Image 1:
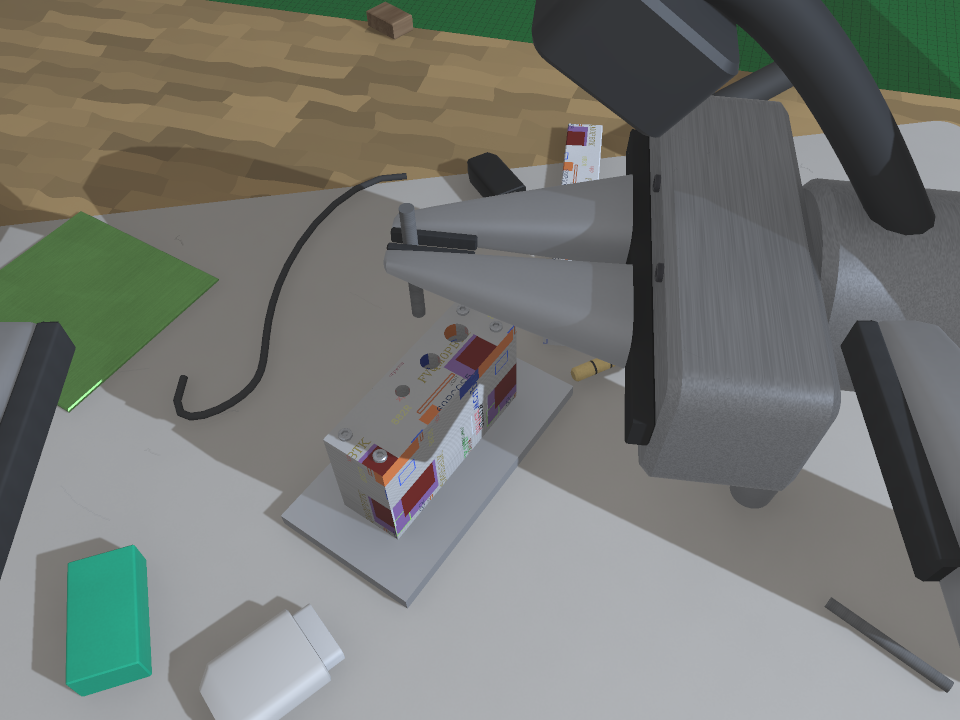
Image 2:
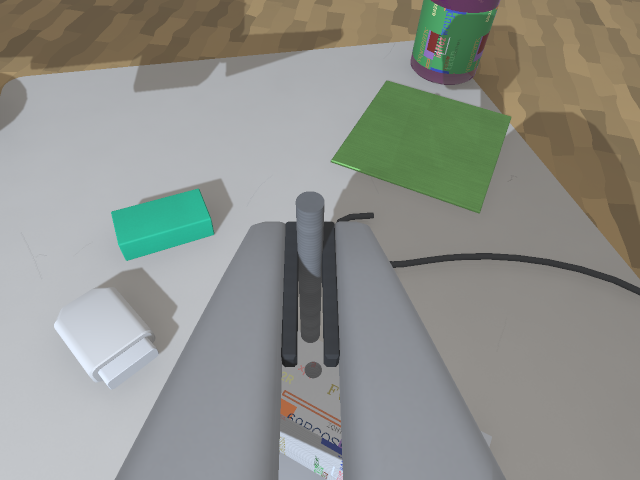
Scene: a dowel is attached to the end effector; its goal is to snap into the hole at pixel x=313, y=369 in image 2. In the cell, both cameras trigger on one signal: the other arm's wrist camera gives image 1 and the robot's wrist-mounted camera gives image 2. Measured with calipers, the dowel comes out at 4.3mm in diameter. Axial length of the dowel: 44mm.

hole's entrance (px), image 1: [402, 390]
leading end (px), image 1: [418, 312]
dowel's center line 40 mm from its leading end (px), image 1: [407, 217]
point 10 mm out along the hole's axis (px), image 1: [399, 373]
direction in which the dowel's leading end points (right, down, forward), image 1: [0.02, 0.61, 0.79]
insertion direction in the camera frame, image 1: [0.04, 0.64, 0.77]
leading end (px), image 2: [310, 334]
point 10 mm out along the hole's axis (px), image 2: [314, 356]
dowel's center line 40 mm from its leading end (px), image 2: [310, 217]
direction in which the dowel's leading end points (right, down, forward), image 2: [-0.02, 0.61, 0.79]
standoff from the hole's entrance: 45 mm
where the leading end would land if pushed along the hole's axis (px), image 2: [306, 403]
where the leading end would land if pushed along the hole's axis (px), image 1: [430, 397]
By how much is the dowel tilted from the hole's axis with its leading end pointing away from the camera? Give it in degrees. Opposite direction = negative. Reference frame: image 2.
1
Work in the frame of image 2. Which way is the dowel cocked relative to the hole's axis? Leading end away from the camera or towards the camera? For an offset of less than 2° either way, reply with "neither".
neither
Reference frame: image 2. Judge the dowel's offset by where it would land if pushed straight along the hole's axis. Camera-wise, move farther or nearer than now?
Farther
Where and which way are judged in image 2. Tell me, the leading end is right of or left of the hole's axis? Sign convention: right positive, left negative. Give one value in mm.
-1
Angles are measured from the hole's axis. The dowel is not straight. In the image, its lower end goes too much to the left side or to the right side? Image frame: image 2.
right
